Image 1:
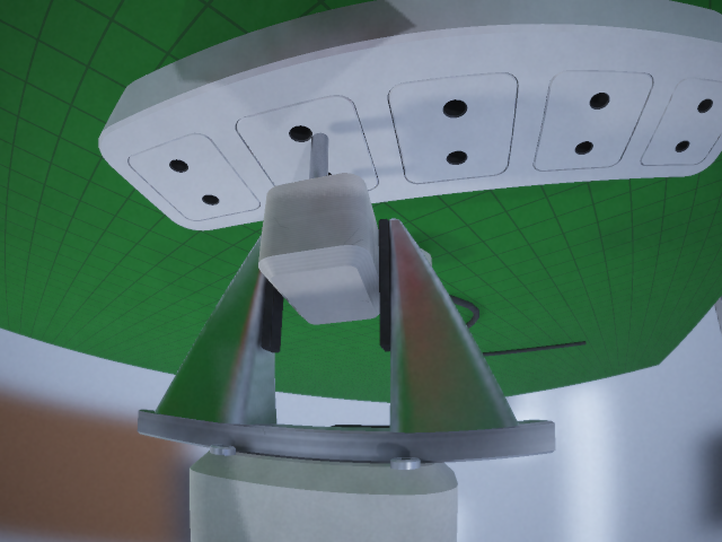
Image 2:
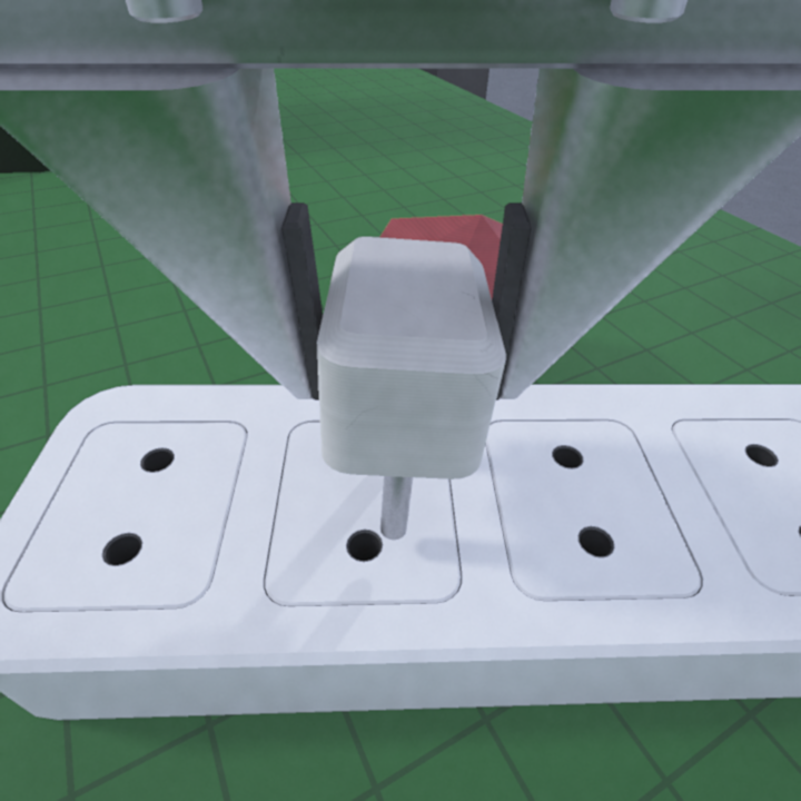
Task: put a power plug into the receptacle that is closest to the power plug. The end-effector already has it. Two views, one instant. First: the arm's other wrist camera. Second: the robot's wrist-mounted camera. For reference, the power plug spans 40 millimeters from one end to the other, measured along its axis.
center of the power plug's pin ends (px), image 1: (329, 163)
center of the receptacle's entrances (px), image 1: (312, 157)
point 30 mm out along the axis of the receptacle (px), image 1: (305, 252)
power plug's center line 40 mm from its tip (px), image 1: (329, 299)
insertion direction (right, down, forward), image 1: [-0.02, -0.91, 0.41]
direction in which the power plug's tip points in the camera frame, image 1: [-0.05, -0.88, 0.48]
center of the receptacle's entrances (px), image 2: (365, 498)
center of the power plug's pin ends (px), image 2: (394, 486)
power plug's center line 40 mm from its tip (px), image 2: (412, 281)
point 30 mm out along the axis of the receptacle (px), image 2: (361, 373)
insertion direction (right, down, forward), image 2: [-0.03, 0.73, 0.68]
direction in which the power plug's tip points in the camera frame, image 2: [-0.08, 0.78, 0.63]
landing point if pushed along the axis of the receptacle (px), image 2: (393, 498)
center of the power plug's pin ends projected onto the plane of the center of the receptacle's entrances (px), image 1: (329, 153)

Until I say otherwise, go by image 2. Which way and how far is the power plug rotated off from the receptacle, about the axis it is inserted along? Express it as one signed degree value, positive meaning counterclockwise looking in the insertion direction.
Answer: -2°

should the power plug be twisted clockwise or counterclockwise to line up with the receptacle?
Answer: counterclockwise

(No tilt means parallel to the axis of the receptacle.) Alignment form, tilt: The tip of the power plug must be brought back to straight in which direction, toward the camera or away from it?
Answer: The tip must be brought back 4° away from the camera.

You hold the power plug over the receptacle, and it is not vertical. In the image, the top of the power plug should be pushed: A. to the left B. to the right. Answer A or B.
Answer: A

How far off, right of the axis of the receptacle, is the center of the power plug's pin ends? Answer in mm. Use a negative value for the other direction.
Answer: 5

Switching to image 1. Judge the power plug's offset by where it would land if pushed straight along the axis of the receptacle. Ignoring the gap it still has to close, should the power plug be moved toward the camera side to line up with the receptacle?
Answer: No

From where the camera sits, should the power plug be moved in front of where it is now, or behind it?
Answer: behind
